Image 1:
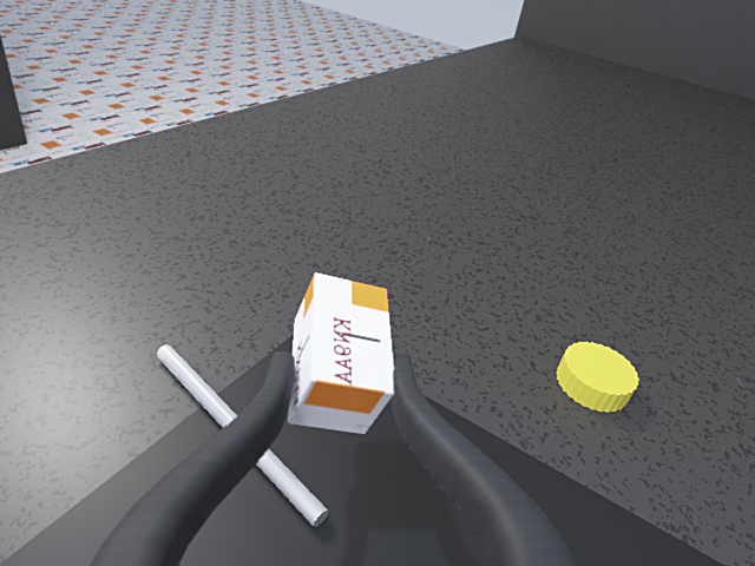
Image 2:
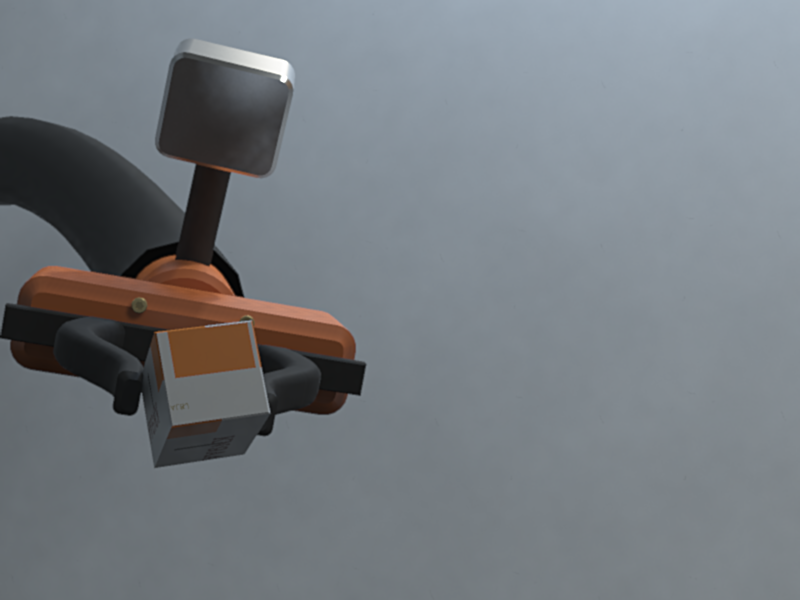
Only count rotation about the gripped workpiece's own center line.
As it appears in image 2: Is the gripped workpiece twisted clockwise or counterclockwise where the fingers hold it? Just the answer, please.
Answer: counterclockwise
